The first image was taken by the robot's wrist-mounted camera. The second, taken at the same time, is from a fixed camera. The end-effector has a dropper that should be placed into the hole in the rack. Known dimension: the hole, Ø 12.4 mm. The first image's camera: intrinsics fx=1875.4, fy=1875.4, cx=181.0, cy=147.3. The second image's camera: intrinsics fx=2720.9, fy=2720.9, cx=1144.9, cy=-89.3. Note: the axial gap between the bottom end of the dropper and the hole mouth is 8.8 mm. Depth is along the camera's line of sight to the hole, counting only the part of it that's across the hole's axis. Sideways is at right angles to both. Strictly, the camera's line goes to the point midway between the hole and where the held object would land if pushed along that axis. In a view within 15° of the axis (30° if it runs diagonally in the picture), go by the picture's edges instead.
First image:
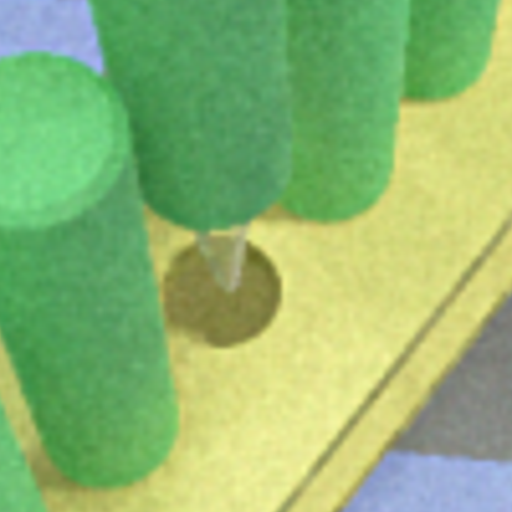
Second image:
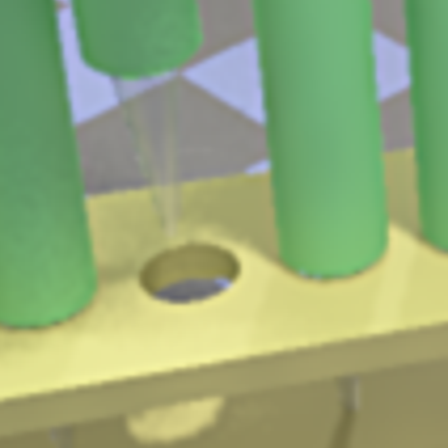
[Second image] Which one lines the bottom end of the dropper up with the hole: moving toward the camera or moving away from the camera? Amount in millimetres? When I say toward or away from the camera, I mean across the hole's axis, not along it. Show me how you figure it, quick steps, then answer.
The second image: bottom at (171, 231), hole at (190, 273)
The first image: bottom at (228, 283), hole at (221, 291)
Let g be the gap along the axis, d the offset away from the second image's camera, and s the offset to the right in the second image
s ≈ -1.6 mm
In the second image it looks 5.4 mm out along the axis: 0.79 g + 0.61 d = 5.4
In the first image it looks 0.8 mm across the axis (right is positive): -0.72 d + 0.69 s = 0.8
Solving: g = 8.9 mm, d = -2.6 mm
Answer: away, 2.6 mm
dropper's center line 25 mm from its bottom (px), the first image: (212, 171)
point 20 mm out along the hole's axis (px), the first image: (213, 207)
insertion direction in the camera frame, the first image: [0.06, 0.45, 0.89]
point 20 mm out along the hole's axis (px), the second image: (173, 145)
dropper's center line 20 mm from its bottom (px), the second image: (150, 99)
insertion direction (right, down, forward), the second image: [-0.08, 0.86, 0.51]
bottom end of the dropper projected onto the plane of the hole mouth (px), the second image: (178, 287)
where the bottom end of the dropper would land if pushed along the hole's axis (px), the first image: (231, 317)
